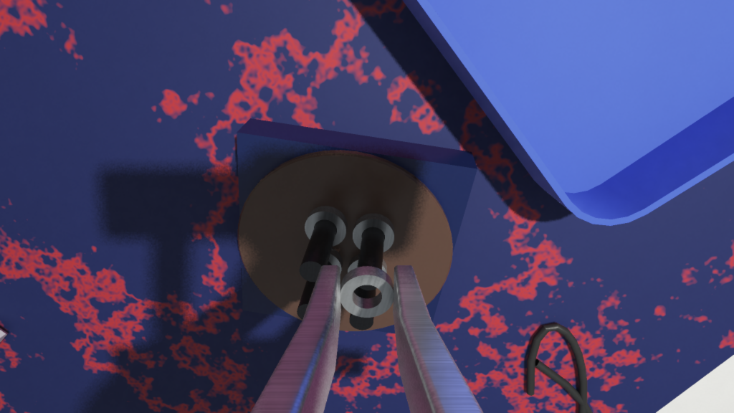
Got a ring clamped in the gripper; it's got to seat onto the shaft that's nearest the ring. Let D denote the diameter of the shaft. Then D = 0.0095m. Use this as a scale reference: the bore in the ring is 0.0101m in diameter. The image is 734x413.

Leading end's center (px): (366, 287)
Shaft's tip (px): (368, 280)
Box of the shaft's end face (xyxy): [355, 270, 381, 290]
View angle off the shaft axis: 40 degrees
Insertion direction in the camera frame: [0.08, -0.49, 0.87]
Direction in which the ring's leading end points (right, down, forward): [0.00, -0.46, 0.89]
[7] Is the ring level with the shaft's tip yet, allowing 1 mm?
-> No
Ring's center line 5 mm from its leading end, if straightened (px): (365, 297)
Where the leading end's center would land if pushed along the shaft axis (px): (368, 271)
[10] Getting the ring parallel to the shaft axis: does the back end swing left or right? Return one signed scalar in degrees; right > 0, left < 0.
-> -4
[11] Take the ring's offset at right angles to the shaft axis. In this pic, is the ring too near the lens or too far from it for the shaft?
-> Too near
